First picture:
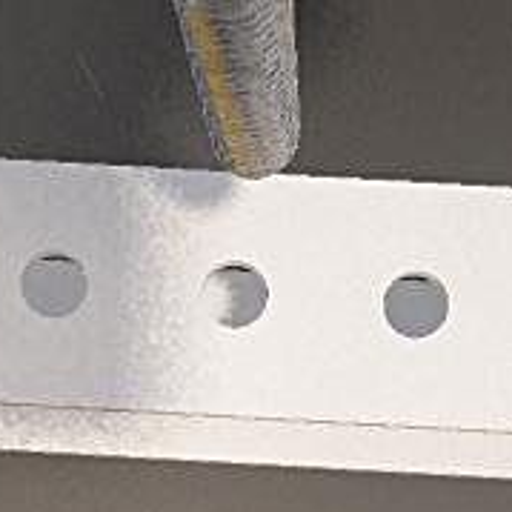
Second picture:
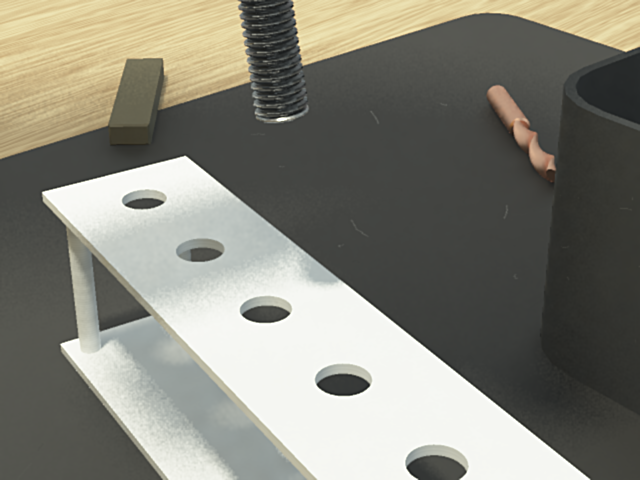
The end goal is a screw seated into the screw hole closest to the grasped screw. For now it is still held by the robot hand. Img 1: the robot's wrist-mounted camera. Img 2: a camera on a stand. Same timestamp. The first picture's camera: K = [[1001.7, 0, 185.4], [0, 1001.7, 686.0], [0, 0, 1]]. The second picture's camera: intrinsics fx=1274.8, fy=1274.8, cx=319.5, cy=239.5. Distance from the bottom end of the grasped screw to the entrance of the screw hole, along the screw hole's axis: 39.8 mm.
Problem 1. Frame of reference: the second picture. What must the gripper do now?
Swing the screw's upper end 7° to the right and 5° toward the viewer, pivoting on its lower end. Shift the screw 0.40 cm to the left and 0.19 cm toward the viewer. Then slide it straight in.
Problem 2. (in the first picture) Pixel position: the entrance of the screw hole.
(235, 294)
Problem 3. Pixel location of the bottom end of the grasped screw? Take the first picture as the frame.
(256, 136)
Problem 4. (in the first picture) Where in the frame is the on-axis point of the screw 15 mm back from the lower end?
(245, 71)
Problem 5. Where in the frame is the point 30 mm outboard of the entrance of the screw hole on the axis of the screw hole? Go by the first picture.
(246, 212)
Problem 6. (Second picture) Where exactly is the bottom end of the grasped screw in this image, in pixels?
(282, 114)
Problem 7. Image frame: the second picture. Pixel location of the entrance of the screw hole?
(265, 309)
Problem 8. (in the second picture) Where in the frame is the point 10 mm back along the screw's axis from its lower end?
(274, 60)
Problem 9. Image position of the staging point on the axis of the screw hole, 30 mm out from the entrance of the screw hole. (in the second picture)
(261, 168)
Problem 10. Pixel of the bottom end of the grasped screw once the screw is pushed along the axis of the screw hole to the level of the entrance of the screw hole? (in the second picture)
(286, 303)
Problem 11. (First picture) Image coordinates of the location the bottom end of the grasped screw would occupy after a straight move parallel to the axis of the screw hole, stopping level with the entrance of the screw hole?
(238, 265)
